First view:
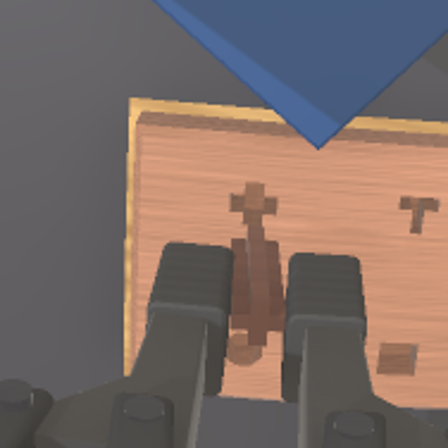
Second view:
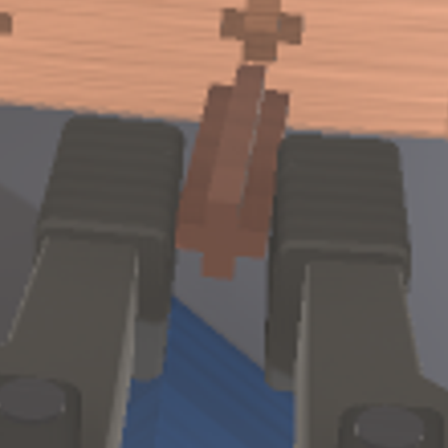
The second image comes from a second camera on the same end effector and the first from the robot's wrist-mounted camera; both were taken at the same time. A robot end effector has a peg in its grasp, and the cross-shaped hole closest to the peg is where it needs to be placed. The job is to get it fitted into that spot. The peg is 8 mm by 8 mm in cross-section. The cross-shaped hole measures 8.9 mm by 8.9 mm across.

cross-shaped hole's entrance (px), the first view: (253, 204)
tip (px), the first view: (254, 246)
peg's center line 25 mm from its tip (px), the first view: (258, 320)
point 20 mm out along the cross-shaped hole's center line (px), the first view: (248, 251)
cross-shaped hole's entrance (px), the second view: (261, 26)
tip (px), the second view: (249, 99)
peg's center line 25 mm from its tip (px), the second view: (220, 235)
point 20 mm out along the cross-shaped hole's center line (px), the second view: (257, 116)
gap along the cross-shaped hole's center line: 17.4 mm
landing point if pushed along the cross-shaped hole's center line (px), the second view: (254, 23)
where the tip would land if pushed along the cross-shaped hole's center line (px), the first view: (258, 206)

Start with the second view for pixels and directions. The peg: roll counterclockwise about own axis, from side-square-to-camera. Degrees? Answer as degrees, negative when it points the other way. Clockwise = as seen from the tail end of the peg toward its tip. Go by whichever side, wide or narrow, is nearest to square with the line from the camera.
+6

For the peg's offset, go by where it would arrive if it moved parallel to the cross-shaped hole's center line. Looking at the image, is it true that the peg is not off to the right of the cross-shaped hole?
Yes

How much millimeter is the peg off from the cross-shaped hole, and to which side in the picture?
0.8 mm to the left

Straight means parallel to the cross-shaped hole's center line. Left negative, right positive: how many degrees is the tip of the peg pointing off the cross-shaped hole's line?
4°

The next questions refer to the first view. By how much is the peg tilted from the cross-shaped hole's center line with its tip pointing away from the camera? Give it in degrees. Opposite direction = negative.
0
